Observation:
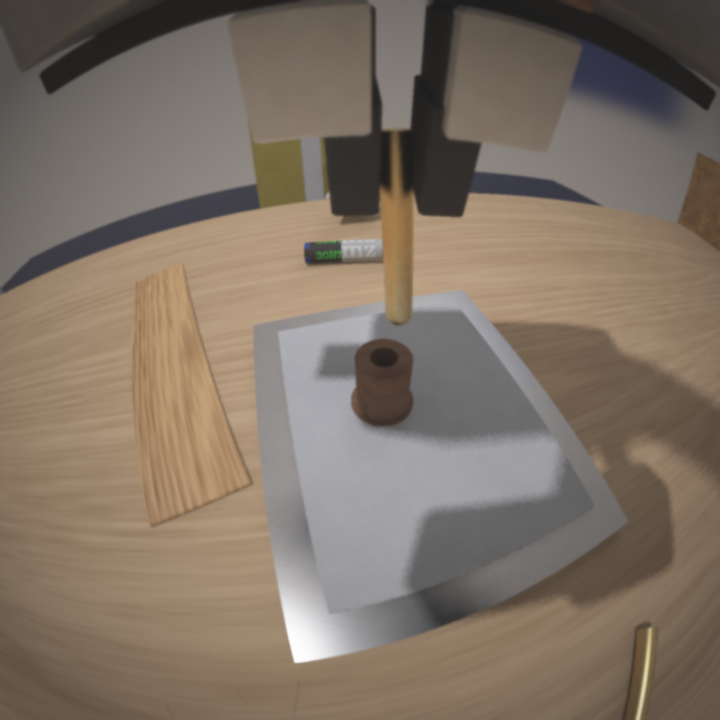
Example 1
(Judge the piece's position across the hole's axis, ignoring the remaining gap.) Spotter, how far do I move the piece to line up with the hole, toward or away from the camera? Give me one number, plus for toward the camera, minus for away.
+4 mm
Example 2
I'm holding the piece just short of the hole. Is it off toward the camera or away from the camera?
It's off away from the camera.
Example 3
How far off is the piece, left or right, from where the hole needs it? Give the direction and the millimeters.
4 mm right
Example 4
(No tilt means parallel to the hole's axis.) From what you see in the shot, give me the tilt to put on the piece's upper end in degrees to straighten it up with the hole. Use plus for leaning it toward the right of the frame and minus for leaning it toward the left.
3.3°
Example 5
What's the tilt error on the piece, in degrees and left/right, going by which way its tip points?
3.3° right
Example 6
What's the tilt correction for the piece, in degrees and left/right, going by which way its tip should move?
3.3° left
